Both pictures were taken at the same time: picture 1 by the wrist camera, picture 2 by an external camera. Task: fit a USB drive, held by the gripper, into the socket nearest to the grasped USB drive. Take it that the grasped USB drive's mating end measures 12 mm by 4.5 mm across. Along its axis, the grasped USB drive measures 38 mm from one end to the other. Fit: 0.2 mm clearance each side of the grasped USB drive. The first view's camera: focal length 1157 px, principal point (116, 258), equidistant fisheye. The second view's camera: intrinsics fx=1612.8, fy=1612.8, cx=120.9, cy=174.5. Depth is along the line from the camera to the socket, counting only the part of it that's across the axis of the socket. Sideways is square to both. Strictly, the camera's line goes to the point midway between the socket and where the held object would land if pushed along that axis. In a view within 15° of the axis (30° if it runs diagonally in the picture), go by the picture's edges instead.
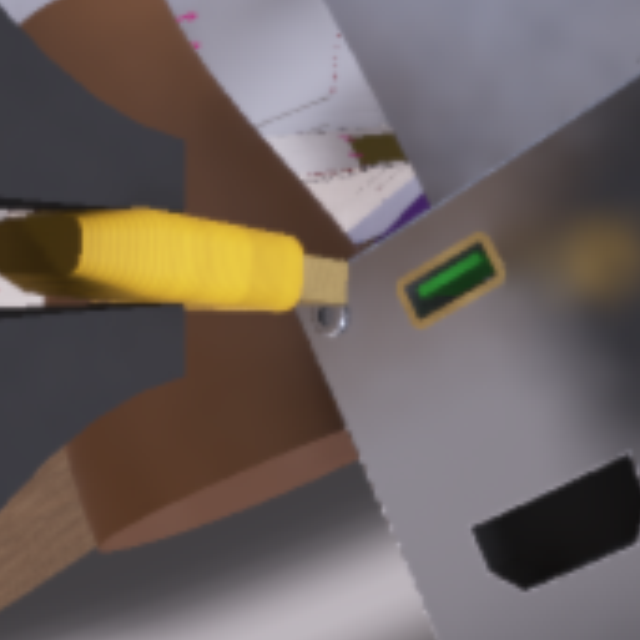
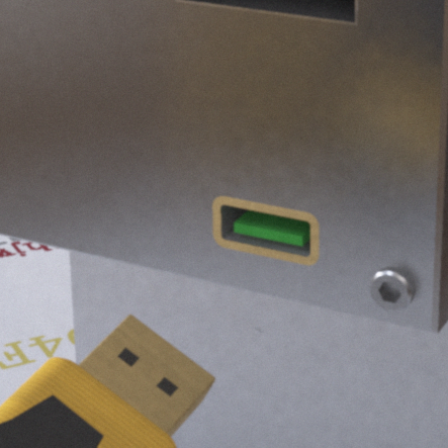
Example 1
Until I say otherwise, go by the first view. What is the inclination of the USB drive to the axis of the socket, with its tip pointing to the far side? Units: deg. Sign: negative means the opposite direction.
-1.1
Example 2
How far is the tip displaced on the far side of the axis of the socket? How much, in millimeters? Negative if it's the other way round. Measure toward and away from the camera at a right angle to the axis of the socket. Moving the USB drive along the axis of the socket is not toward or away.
+3.1
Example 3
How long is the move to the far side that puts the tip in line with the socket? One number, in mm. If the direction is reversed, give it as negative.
-3.1
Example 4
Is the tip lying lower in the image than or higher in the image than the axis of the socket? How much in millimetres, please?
0.4 mm higher
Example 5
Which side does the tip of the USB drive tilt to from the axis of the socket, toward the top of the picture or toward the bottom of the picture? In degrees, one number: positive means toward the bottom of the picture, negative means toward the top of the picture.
+5.4
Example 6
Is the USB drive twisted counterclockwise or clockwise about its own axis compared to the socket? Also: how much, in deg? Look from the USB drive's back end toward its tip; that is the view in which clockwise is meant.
28.7° clockwise
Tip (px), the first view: (299, 282)
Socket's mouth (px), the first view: (449, 281)
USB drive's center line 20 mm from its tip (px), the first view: (177, 265)
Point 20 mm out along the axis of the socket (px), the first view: (373, 284)
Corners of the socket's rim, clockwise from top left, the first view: (403, 287), (480, 239), (498, 275), (419, 321)
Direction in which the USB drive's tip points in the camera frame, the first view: [0.68, 0.09, 0.73]
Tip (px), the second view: (166, 356)
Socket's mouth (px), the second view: (265, 230)
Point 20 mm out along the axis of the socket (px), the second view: (191, 297)
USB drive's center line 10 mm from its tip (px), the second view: (120, 406)
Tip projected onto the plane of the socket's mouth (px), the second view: (283, 246)
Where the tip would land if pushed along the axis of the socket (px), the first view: (427, 278)
